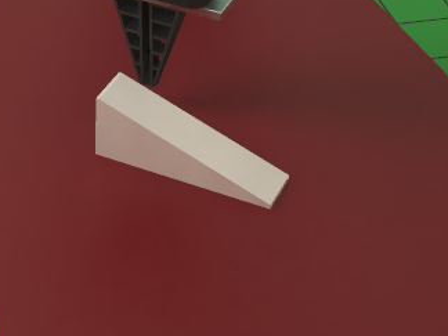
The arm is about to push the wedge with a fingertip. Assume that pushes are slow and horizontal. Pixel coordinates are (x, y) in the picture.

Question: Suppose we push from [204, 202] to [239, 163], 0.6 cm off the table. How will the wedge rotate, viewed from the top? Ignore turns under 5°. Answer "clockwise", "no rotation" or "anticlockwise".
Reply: anticlockwise
